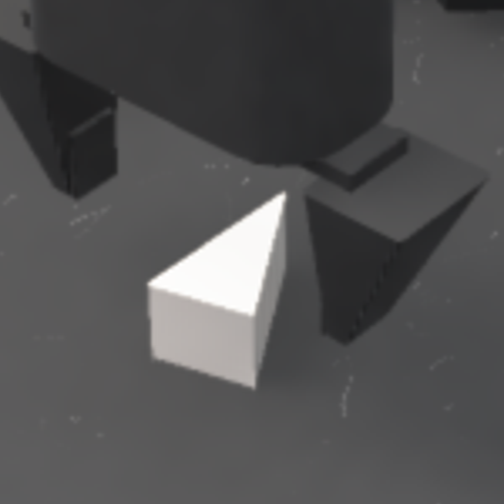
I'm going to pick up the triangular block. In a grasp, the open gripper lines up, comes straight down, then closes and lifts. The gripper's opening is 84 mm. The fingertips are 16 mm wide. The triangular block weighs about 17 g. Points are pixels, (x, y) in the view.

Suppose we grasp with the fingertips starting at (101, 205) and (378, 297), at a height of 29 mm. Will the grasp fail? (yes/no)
yes
